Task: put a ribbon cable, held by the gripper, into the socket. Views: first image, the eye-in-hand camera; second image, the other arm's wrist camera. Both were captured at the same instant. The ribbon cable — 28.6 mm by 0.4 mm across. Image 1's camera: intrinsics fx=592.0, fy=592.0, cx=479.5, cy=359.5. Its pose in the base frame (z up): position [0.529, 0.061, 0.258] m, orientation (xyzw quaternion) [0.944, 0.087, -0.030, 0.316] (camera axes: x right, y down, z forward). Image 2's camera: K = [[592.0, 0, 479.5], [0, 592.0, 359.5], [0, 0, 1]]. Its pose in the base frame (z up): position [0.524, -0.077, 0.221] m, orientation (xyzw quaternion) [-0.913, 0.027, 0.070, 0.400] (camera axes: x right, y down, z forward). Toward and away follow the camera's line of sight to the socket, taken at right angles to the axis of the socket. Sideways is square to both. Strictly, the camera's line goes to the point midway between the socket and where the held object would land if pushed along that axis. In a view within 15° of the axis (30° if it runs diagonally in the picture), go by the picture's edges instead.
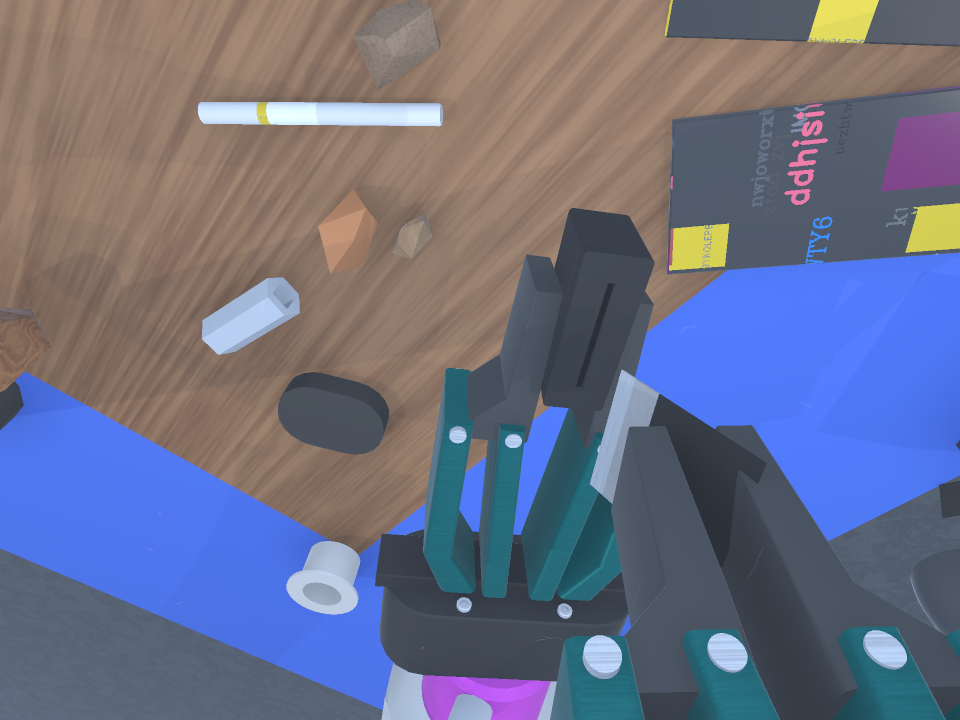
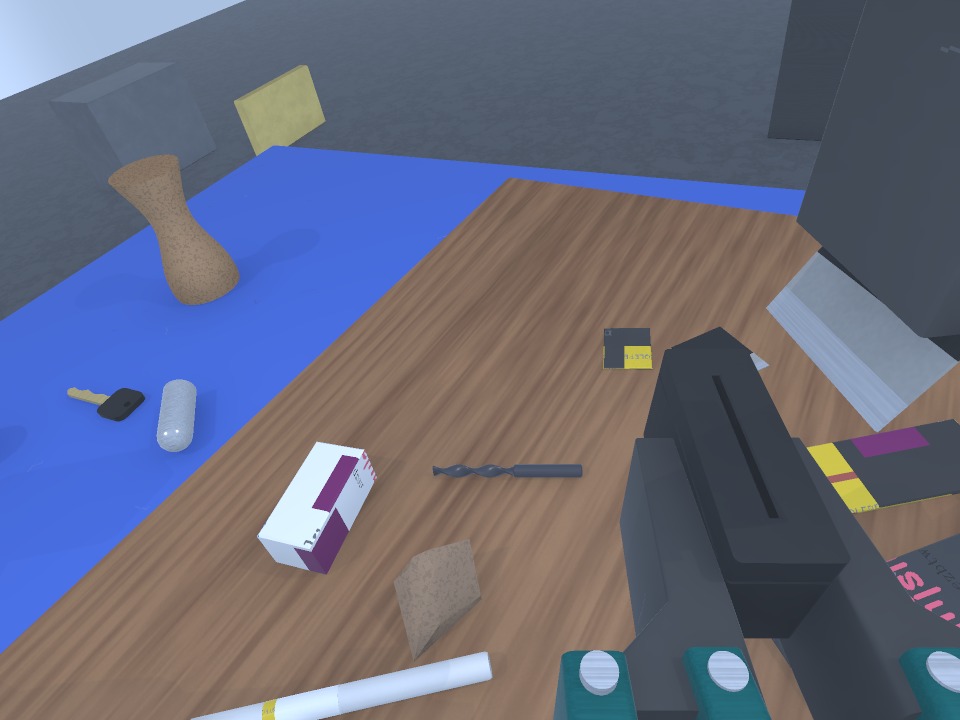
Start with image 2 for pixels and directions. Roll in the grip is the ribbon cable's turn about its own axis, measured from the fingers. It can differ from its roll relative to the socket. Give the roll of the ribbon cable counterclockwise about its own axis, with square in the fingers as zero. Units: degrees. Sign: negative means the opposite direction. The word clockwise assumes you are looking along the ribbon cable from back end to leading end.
-9
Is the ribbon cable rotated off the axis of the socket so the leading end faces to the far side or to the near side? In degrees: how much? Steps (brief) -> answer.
If it were straight, the ribbon cable would be seen about 54° from end-on
It's seen about 80° from end-on
Its back end leans 80 - 54 = 26° to the far side, so its leading end points to the near side
Answer: Near side, 26°
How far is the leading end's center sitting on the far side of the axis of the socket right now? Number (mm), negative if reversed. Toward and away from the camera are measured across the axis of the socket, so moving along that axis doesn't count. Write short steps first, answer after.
Image 2: leading end at [812, 360], socket at [742, 437]
Image 1: leading end at [605, 429], socket at [594, 339]
Let g be the gap along the axis, d the offset away from image 2's camera, and s the offset to the right in image 2
s ≈ 4.1 mm
In image 2 it looks 12.4 mm out along the axis: 0.71 g + 0.7 d - 0.02 s = 12.4
In image 1 it looks 18.9 mm out along the axis: 0.6 g - 0.36 d + 0.71 s = 18.9
Solving: g = 23.2 mm, d = -5.7 mm
Answer: -5.7
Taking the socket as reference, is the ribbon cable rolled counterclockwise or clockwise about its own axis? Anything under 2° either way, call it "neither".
Clockwise
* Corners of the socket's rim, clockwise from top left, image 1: [608, 283], [614, 284], [581, 387], [576, 387]
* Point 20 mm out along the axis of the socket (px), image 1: [611, 394]
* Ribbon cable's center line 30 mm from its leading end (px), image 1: [723, 520]
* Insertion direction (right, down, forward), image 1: [-0.02, -0.60, 0.80]
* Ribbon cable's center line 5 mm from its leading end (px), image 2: [843, 329]
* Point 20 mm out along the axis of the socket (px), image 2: [782, 342]
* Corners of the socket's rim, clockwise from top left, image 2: [711, 374], [719, 374], [780, 517], [770, 517]
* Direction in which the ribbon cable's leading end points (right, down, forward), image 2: [-0.48, 0.74, 0.47]
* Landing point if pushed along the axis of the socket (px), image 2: [757, 473]
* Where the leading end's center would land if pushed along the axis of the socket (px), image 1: [587, 363]
